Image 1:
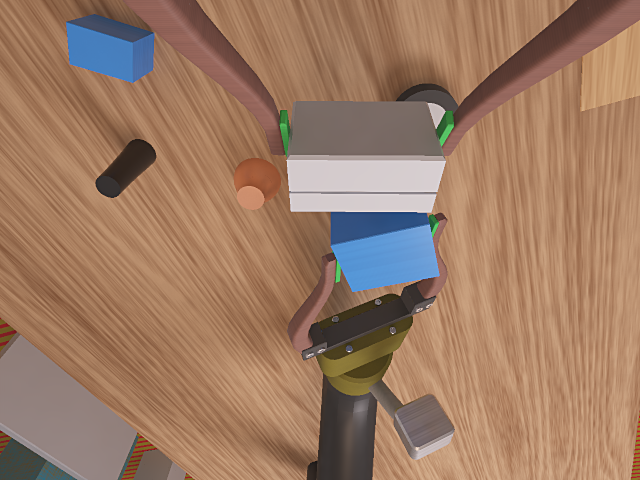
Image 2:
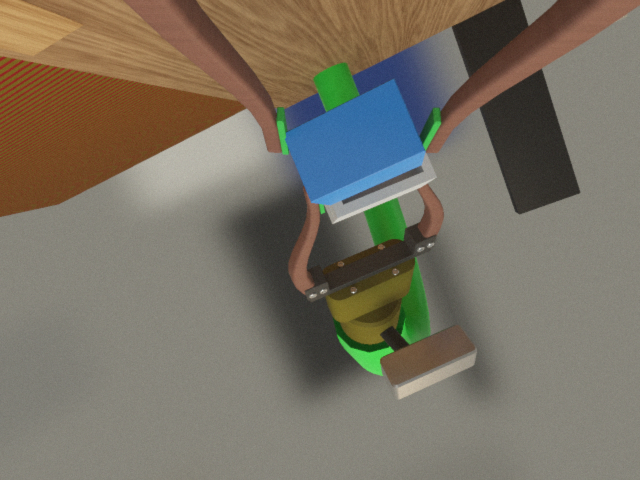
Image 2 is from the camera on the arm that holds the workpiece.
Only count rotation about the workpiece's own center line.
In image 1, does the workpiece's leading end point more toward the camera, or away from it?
Toward
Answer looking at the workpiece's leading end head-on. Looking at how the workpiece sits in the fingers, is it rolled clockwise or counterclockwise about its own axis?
Clockwise
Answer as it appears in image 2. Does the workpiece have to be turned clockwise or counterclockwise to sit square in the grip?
Clockwise
